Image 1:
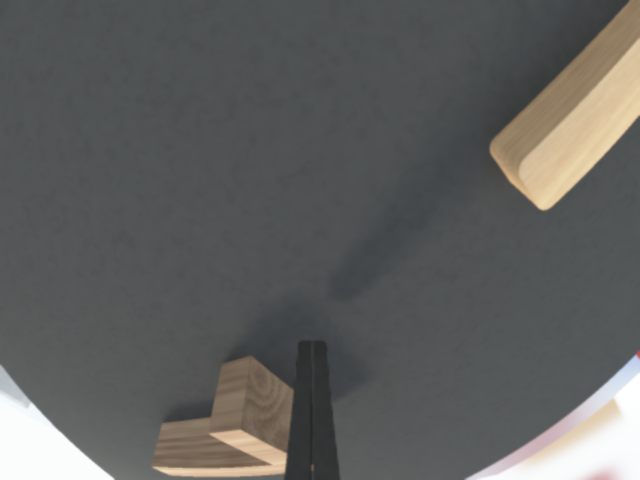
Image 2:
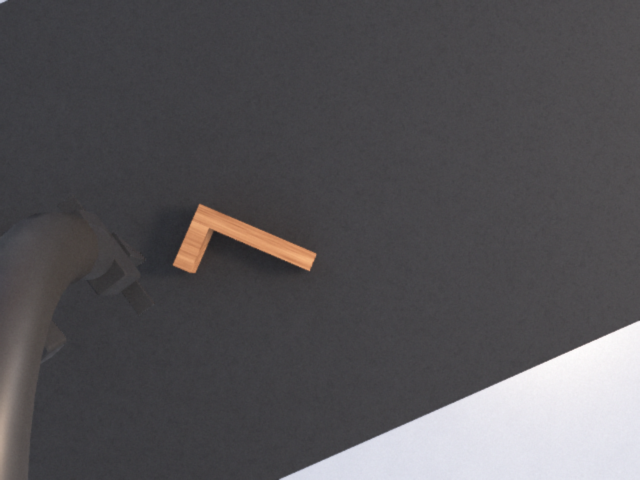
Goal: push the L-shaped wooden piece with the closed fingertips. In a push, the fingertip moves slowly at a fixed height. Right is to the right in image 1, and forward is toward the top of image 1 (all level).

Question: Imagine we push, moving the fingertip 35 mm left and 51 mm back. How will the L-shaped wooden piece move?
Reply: It slides, and turns counterclockwise by about 10° (seen from above).

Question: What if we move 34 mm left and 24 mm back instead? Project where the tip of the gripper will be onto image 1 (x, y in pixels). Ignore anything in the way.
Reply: (228, 379)

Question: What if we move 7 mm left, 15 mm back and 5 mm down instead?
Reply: (294, 359)
